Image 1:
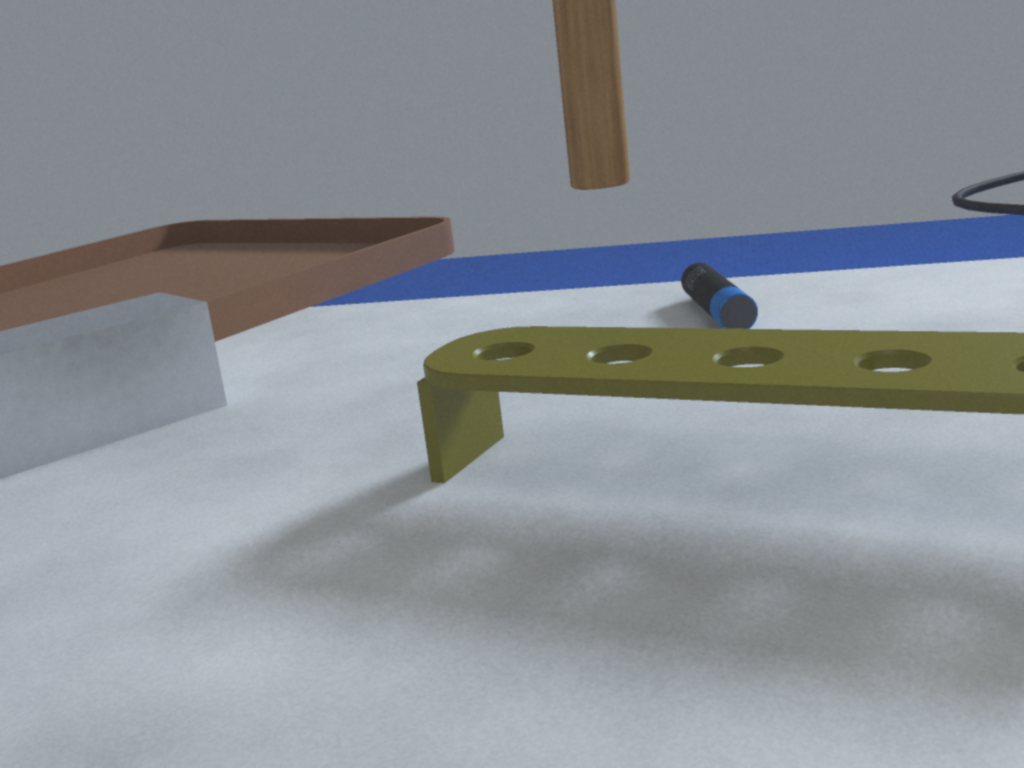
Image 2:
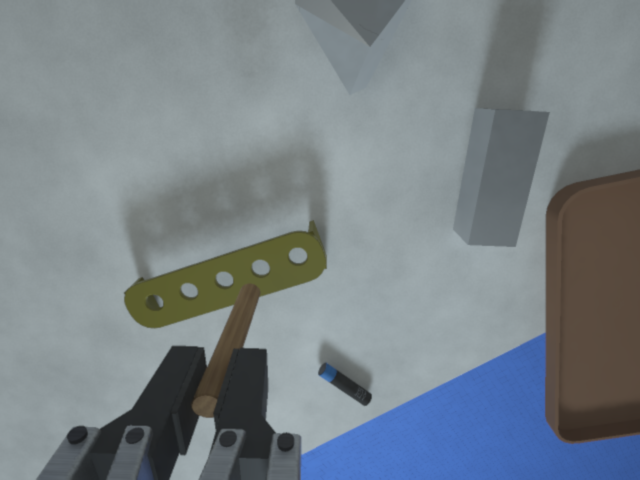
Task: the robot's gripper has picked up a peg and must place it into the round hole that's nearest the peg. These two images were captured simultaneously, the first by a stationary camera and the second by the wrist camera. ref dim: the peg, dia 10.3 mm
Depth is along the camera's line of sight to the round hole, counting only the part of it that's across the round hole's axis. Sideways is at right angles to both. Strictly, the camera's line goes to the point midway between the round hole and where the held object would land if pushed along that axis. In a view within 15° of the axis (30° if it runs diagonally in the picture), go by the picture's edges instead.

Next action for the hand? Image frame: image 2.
Move the peg 1 mm right and 1 mm farther from the camera. Then guide it straight in.
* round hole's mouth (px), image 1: [619, 353]
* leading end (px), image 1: [600, 185]
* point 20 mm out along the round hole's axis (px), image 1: [609, 243]
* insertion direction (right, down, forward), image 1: [0.11, 0.95, 0.29]
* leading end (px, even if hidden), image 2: [250, 292]
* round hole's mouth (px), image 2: [260, 268]
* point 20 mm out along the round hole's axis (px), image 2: [254, 284]
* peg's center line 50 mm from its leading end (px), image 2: [227, 354]
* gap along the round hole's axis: 30 mm
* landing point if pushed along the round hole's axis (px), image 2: [260, 267]
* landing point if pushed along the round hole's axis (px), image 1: [616, 355]
